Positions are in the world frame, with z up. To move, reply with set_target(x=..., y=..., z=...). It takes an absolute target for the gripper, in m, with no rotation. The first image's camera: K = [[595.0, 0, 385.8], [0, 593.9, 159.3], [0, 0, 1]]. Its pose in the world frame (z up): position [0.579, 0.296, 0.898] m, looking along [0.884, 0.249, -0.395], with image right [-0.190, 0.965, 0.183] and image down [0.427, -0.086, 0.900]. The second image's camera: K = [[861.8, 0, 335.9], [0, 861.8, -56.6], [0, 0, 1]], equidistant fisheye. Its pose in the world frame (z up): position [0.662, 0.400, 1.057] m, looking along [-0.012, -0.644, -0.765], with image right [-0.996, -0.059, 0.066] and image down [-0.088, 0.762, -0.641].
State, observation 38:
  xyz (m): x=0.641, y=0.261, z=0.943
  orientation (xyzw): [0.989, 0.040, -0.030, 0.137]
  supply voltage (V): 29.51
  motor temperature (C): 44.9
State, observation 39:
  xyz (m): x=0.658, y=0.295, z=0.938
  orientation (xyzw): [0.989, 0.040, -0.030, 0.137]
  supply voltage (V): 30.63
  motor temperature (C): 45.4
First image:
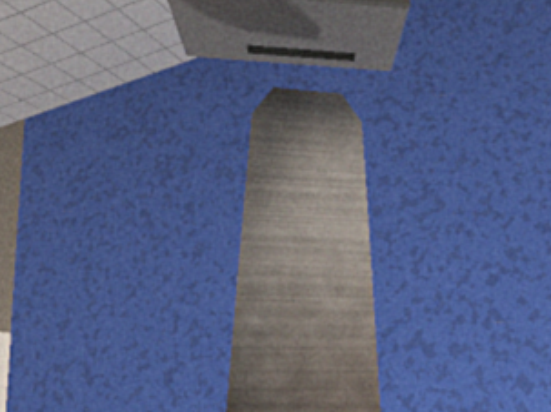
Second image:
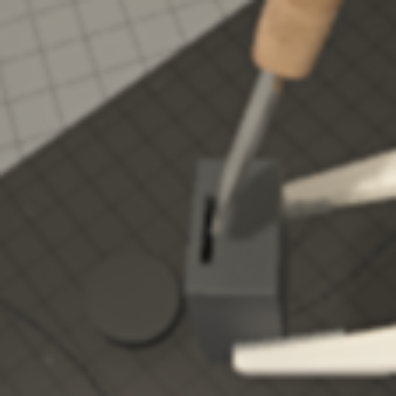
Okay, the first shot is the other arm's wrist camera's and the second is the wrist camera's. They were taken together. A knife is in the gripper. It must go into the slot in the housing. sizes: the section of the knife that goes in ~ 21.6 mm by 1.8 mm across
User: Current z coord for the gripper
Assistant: 0.938

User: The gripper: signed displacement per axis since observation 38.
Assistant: x=0.017, y=0.034, z=-0.005

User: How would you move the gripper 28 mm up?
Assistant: set_target(x=0.658, y=0.295, z=0.966)
